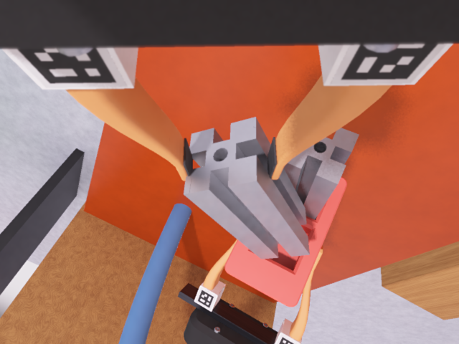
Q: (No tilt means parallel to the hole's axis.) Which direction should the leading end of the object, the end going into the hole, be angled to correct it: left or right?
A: left
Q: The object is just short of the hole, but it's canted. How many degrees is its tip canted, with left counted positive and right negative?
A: -18°
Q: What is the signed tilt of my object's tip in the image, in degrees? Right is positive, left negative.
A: 18°
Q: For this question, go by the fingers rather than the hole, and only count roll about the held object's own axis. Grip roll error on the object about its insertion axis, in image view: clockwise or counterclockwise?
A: clockwise
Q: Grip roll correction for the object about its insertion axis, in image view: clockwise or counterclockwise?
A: counterclockwise
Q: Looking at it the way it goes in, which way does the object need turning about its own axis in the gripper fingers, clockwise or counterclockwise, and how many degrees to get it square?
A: 3° counterclockwise
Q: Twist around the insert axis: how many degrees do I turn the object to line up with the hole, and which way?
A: 29°, clockwise
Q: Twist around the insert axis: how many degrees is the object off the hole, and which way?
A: 29°, counterclockwise
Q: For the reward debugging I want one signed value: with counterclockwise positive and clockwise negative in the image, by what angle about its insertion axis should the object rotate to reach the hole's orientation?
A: -29°
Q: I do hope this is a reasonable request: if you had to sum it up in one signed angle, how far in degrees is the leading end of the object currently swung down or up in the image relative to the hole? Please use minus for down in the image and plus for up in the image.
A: -10°
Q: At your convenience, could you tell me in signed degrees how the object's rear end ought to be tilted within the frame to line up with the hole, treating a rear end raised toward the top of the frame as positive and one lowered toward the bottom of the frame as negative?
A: -10°
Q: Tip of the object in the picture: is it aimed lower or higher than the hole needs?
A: lower
